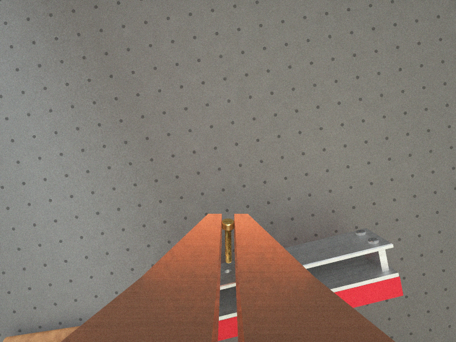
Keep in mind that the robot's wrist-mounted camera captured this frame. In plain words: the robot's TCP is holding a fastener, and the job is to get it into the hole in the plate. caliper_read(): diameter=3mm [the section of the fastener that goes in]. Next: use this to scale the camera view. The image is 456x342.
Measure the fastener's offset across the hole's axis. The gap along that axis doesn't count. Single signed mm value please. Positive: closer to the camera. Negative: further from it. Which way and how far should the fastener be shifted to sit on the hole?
4.2
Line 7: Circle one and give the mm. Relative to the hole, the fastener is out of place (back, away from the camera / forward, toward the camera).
Back, away from the camera, 4.2 mm
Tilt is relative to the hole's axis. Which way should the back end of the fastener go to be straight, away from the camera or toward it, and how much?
Away from the camera, 17 degrees.
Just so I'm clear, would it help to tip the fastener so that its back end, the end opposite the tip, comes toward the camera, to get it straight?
No
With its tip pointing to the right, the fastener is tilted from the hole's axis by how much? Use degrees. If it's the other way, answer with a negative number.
-11
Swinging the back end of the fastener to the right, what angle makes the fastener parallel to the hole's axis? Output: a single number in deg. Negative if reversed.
-11
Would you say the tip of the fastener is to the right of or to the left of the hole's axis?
right
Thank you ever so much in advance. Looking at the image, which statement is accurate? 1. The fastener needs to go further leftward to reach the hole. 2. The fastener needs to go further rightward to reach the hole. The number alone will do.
1
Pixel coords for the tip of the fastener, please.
(228, 261)
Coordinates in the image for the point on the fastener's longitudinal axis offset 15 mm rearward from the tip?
(228, 234)
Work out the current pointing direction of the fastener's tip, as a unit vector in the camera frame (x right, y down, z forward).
[0.01, 0.93, 0.37]
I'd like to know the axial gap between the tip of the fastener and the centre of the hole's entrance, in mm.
2.7 mm
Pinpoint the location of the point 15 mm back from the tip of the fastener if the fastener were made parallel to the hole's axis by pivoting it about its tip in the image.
(220, 231)
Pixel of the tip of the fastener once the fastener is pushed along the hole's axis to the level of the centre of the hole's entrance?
(229, 266)
